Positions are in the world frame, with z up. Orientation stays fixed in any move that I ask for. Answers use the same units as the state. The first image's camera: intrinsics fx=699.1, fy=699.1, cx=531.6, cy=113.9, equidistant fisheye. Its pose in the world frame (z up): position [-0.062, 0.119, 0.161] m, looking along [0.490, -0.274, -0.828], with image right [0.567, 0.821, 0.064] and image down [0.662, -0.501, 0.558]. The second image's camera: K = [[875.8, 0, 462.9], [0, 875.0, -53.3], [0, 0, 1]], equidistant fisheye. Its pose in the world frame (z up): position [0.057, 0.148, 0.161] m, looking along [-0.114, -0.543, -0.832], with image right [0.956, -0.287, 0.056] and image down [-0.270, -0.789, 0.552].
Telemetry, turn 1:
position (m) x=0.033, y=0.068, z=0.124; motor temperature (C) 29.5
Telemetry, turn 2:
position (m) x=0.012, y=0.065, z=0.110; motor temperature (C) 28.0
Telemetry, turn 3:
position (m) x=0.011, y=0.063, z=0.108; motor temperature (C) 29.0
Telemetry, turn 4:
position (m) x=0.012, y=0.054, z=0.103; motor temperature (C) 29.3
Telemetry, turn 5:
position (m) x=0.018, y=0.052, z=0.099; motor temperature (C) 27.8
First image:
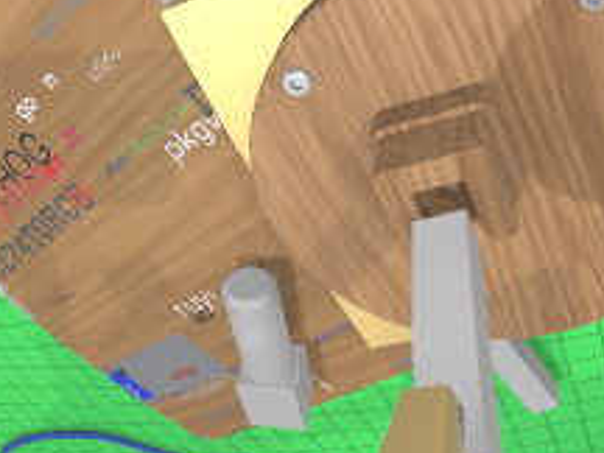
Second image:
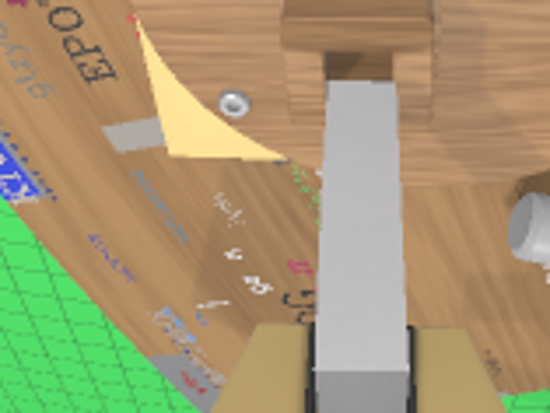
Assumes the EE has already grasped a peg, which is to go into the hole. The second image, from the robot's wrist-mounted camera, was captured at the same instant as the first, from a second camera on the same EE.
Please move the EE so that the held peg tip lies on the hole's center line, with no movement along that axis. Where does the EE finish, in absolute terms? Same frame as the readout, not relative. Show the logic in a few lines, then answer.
Now at x=0.018, y=0.052, z=0.099
Move by x=-0.001, y=0.000, z=0.000
x: 0.018 - 0.001 = 0.017
y: 0.052 + 0.000 = 0.052
z: 0.099 + 0.000 = 0.099
Answer: x=0.017, y=0.052, z=0.099

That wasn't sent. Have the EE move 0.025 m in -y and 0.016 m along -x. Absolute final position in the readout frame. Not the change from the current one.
x=0.002, y=0.027, z=0.099

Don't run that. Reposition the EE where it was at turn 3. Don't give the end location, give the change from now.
x=-0.007, y=0.011, z=0.009
